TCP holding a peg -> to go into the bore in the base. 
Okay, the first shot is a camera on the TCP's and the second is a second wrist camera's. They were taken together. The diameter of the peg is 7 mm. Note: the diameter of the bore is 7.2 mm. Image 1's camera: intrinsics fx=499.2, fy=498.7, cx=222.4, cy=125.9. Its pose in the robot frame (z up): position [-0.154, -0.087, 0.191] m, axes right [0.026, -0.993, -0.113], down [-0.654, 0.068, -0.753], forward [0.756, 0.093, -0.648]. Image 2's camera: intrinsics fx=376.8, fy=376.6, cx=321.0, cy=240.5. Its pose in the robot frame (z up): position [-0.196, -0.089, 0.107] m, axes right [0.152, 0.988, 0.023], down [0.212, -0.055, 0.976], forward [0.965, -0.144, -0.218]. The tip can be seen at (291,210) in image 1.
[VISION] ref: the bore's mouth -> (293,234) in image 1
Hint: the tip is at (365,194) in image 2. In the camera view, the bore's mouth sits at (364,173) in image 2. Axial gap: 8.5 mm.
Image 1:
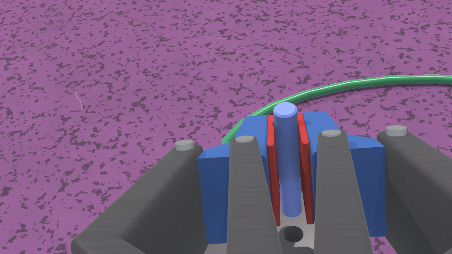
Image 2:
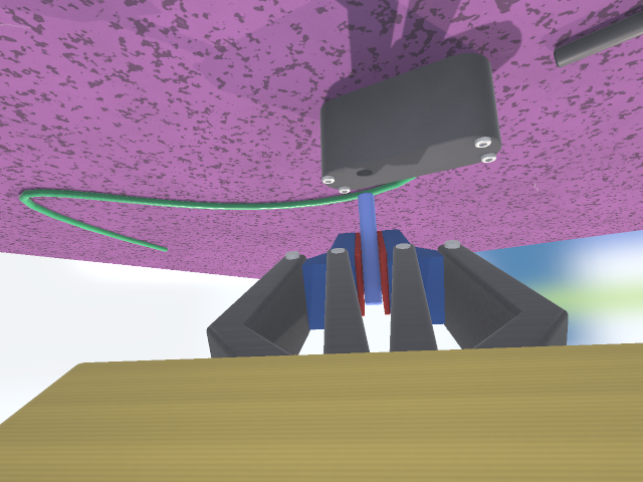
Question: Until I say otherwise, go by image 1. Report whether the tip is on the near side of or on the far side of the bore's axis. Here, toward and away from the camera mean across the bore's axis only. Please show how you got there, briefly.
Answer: Image 1: tip at (291,210), bore at (293,234)
Image 2: tip at (365,194), bore at (364,173)
Let g be the gap along the axis, d the offset away from image 1's camera, and s the offset to the right in image 1
s ≈ -0.2 mm
In image 1 it looks 8.1 mm out along the axis: 0.6 g + 0.8 d = 8.1
In image 2 it looks 9.3 mm out along the axis: 0.92 g + 0.38 d - 0.01 s = 9.3
Solving: g = 8.6 mm, d = 3.7 mm
Answer: far side
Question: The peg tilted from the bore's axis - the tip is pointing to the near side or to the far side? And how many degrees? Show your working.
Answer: Tip at (291,210)
30 mm back along its center line: (287,150)
If it were straight, that would be at (289,148)
The difference has a component of 1.5 px to the near side
At about 2.22 px/mm, that's 1.5 / 2.22 = 0.7 mm
Its back end leans asin(0.7 / 30) = 1° that way, so its tip points to the far side
Answer: far side, 1°
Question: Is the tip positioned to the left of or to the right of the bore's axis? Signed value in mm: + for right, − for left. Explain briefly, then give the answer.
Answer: Tip at (291,210), bore at (293,234)
Gap along the axis ≈ 8.5 mm
Pushed straight in, it lands at (292,225)
Its miss has a component of 0.6 px left
Scale that way ≈ 2.81 px/mm
Offset = 0.6 / 2.81 = 0.2 mm
Answer: -0.2
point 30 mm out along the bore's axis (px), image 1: (291,176)
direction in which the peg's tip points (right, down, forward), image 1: [0.13, 0.74, 0.66]
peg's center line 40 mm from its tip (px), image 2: (372,287)
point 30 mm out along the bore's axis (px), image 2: (367,241)
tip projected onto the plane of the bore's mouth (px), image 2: (364,176)
